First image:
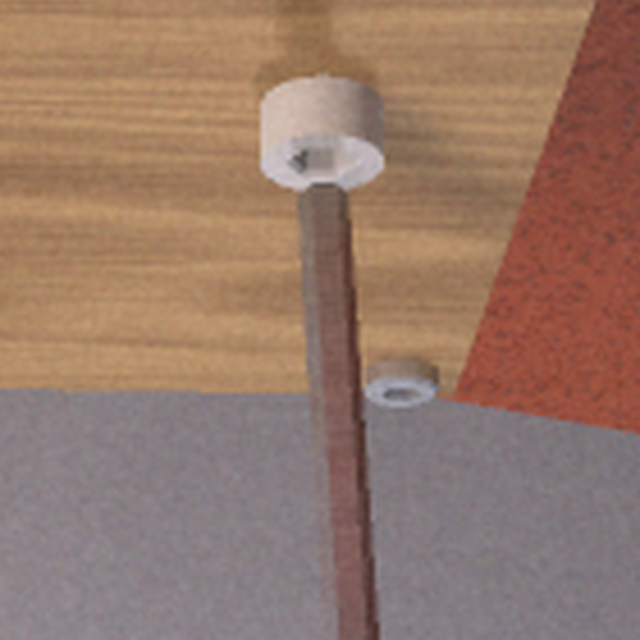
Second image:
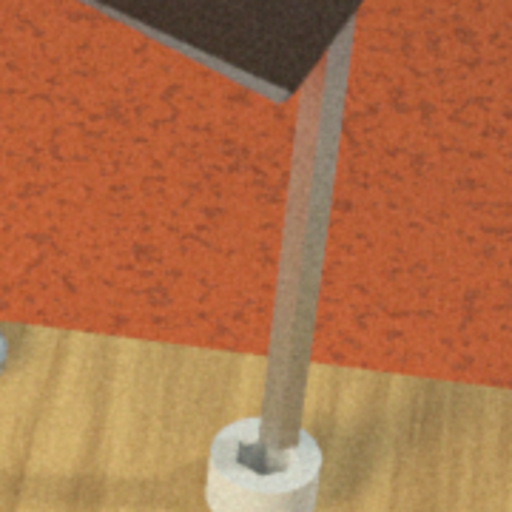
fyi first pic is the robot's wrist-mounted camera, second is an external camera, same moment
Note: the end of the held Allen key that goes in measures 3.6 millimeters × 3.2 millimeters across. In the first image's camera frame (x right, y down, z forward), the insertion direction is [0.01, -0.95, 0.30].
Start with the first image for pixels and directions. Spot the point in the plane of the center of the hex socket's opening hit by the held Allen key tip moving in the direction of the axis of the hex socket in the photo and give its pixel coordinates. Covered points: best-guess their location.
(322, 169)
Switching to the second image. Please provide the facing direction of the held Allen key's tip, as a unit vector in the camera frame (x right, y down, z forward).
[-0.04, 0.73, 0.69]
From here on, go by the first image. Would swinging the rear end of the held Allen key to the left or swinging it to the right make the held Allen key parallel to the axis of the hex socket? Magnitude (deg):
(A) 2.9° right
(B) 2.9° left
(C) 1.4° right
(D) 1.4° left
B
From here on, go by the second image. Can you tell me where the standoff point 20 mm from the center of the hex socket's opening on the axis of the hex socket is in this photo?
(291, 255)
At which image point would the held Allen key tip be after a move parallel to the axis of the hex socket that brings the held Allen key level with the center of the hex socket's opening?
(276, 455)
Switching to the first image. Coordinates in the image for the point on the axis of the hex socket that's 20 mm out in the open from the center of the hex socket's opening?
(324, 434)
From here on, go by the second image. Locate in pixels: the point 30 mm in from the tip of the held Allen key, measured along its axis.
(319, 114)
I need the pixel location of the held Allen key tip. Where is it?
(278, 439)
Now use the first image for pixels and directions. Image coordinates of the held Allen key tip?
(322, 192)
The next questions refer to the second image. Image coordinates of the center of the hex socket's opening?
(265, 454)
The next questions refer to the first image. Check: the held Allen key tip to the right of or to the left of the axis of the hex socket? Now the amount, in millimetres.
0 mm
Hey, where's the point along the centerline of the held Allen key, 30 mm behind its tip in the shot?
(349, 606)
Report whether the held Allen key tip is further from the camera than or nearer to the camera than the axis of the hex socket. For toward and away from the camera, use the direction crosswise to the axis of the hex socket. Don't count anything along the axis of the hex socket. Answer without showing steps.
further
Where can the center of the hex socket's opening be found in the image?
(322, 163)
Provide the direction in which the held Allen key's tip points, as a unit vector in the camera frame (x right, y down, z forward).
[-0.04, -0.95, 0.30]
